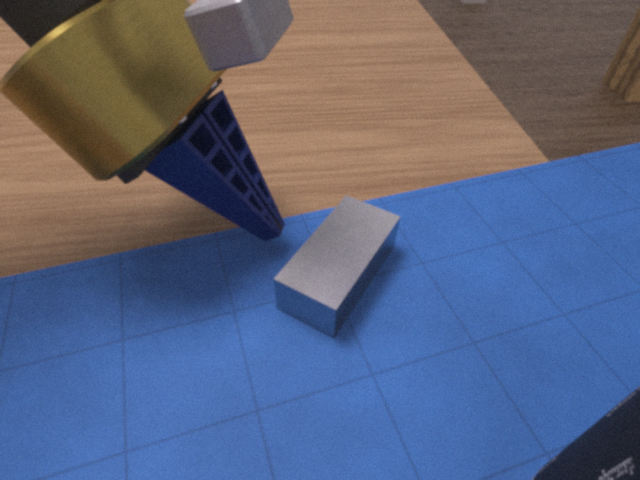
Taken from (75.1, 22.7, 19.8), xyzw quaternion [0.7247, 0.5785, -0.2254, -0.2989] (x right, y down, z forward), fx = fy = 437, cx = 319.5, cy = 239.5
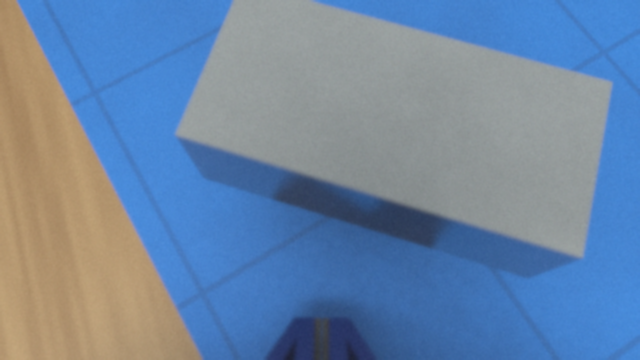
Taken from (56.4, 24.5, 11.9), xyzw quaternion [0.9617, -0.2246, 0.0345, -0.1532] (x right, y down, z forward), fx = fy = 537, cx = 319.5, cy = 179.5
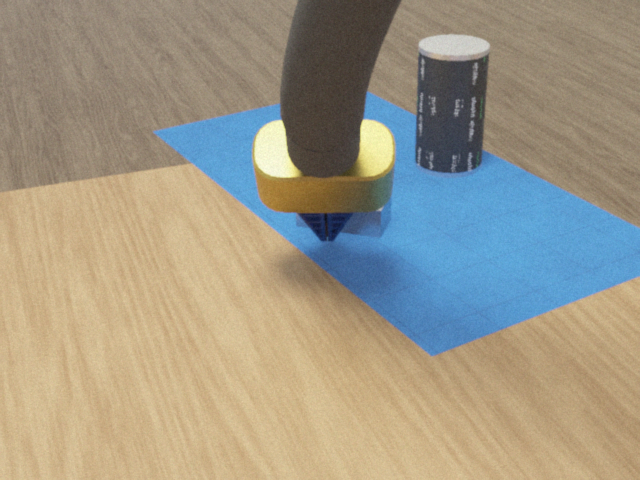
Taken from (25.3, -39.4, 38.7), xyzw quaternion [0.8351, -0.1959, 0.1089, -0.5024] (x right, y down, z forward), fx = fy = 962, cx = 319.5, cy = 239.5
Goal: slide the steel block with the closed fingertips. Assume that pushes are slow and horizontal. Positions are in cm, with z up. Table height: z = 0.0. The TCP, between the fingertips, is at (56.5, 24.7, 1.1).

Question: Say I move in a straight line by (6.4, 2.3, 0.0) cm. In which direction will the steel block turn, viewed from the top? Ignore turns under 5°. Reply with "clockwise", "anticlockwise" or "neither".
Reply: anticlockwise

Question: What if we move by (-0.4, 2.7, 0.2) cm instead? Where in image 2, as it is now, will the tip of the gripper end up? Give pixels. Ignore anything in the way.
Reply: (243, 231)
